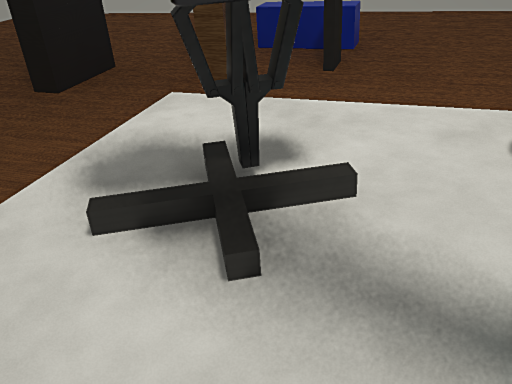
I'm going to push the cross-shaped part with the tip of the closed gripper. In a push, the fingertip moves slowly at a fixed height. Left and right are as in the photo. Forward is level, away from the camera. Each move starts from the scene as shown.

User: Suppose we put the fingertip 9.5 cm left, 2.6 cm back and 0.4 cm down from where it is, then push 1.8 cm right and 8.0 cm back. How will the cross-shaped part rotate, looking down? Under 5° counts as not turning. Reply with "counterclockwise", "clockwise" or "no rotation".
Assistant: counterclockwise

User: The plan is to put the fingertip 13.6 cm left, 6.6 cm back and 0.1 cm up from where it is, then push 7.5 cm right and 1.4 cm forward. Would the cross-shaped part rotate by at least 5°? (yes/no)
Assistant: no

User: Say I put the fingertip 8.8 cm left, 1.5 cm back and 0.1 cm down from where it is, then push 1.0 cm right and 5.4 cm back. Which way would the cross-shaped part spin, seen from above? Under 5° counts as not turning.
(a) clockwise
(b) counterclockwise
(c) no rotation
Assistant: b
